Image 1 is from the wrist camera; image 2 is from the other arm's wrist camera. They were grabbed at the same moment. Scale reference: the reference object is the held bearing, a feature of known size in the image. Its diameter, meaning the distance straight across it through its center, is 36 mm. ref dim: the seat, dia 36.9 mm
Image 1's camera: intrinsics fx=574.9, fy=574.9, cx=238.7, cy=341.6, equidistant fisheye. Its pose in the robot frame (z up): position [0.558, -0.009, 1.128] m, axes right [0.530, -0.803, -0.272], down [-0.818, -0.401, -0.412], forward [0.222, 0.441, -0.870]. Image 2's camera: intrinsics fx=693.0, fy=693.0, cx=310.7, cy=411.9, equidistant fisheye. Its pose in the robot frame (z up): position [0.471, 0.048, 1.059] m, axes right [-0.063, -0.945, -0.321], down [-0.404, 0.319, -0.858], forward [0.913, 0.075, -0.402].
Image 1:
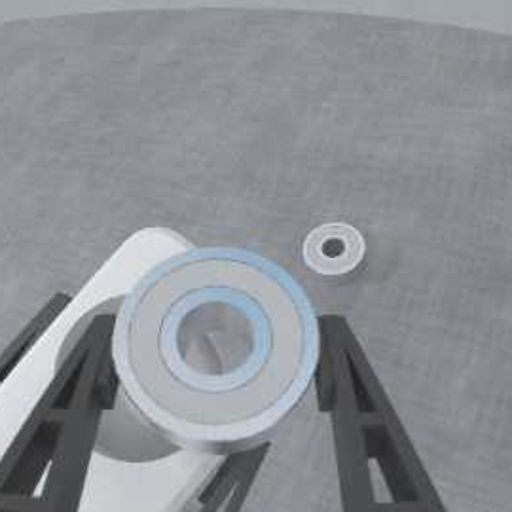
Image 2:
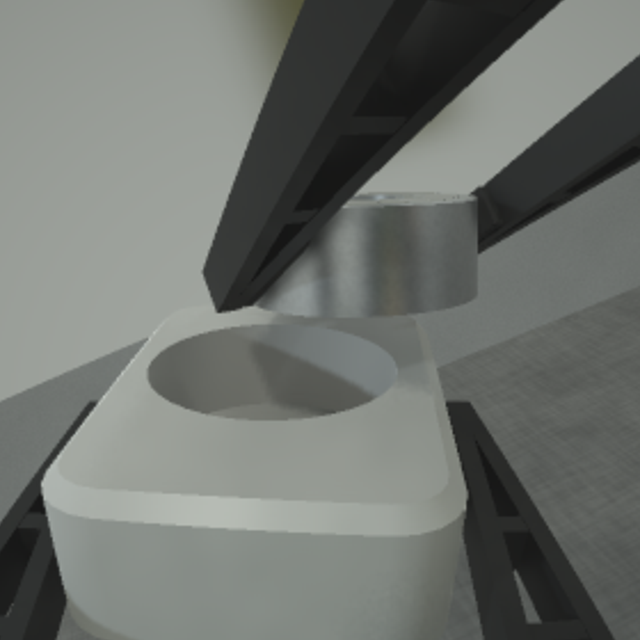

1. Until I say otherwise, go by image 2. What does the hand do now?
Tilt the held bearing's tail end 4 deg to the right and 5 deg nearer to the camera, pivoting on its leading end. Shift the held bearing 13.8 mm to the left and 11.6 mm nearer to the camera. Then slide it straight in.
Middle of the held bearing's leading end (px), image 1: [218, 363]
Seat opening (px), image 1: [135, 375]
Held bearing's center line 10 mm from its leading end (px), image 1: [216, 347]
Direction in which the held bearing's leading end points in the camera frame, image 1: [0.01, 0.33, 0.94]
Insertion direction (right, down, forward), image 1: [0.01, 0.22, 0.97]
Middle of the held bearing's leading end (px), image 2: [364, 292]
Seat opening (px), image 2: [272, 364]
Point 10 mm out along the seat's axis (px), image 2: [271, 299]
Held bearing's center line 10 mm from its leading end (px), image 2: [361, 229]
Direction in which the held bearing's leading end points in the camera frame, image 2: [0.05, 0.94, 0.35]
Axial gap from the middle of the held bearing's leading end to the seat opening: 7.9 mm
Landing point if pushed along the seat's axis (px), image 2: [362, 339]
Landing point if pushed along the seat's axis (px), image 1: [220, 370]

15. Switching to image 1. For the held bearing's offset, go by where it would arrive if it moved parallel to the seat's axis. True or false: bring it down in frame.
True

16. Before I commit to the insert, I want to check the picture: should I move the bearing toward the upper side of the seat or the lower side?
Move it toward the lower side in the picture.
